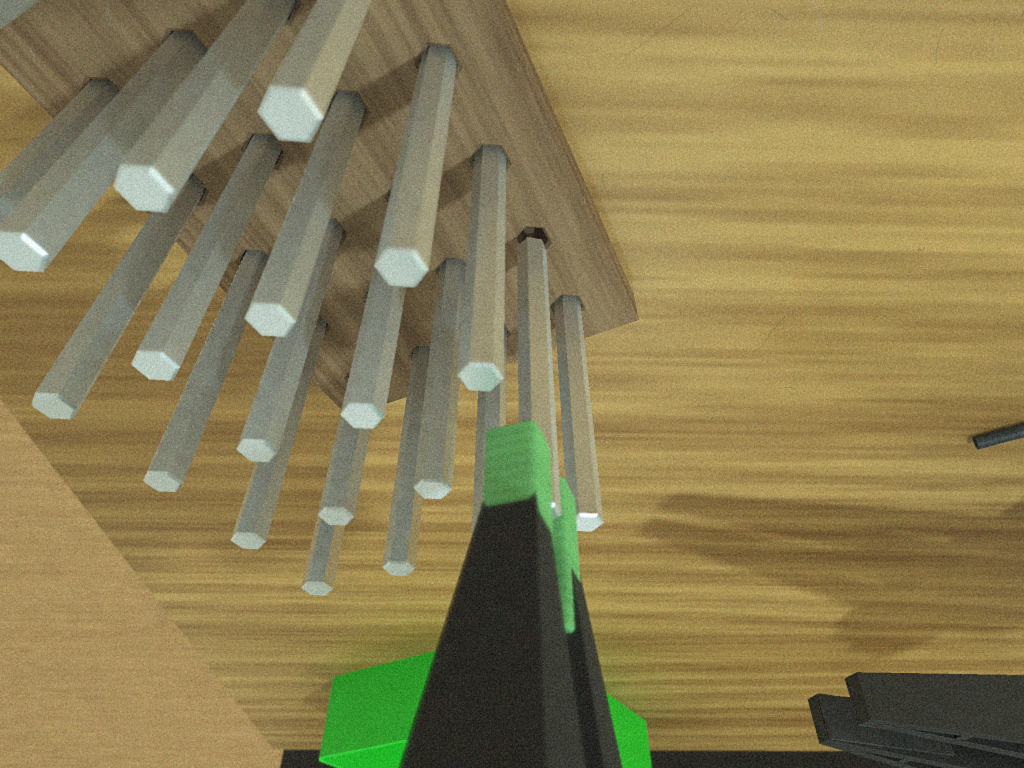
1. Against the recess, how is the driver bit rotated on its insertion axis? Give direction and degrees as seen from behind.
Clockwise 6°
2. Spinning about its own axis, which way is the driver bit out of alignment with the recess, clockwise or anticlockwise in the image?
It's out clockwise.
